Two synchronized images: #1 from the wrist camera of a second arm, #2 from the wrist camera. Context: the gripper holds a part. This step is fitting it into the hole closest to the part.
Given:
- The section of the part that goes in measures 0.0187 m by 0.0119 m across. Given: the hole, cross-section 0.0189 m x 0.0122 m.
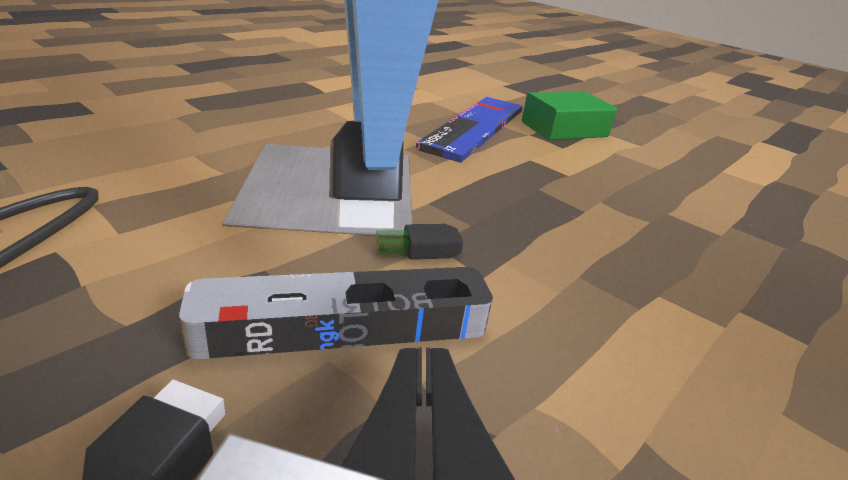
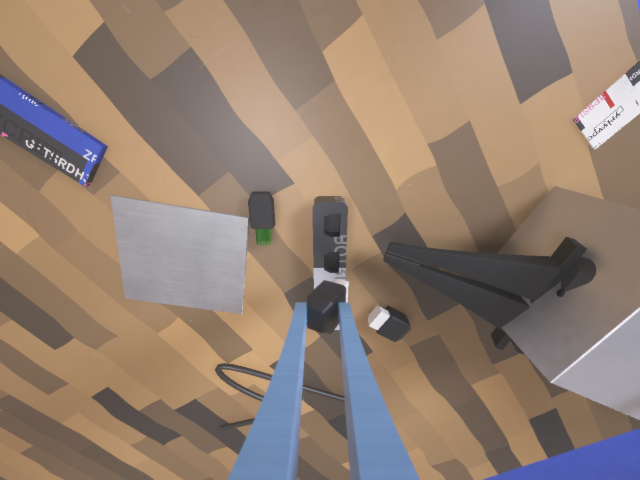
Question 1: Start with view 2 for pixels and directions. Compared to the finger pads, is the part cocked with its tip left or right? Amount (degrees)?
Right, 27°

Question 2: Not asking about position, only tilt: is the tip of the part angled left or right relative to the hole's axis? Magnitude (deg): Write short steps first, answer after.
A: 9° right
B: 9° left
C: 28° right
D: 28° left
Tip at x=340, y=291
30 mm back along its center line: x=319, y=314
If it were straight, that would be at x=343, y=320
The difference has a component of 23.3 px left
At about 1.68 px/mm, that's 23.3 / 1.68 = 13.9 mm
Its tail end leans asin(13.9 / 30) = 28° that way, so its tip points right
Final answer: C

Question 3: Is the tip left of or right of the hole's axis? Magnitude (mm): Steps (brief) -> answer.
Tip at x=340, y=291, hole at x=331, y=262
Gap along the axis ≈ 33.1 mm
Pushed straight in, it lands at x=337, y=267
Its miss has a component of 4.9 px right
Scale that way ≈ 1.25 px/mm
Offset = 4.9 / 1.25 = 3.9 mm
Final answer: Right, 3.9 mm

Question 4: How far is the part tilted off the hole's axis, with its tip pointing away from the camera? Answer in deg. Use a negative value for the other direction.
6

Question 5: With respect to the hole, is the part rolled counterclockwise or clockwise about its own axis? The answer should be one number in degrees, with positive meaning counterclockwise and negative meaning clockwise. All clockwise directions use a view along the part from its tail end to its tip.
0

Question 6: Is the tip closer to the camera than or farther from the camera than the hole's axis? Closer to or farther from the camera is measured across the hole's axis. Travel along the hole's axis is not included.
Farther

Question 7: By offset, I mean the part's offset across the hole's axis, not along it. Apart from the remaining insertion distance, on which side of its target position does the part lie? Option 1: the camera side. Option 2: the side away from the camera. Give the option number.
2
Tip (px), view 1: x=364, y=227
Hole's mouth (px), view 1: x=369, y=292
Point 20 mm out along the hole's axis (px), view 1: x=372, y=250
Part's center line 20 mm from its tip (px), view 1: x=365, y=170
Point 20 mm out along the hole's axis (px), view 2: x=332, y=275
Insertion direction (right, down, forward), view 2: [0.00, -0.40, 0.91]
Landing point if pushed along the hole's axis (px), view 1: x=360, y=300

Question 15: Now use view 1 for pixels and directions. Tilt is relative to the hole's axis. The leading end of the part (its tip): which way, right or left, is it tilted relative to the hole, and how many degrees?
Right, 2°
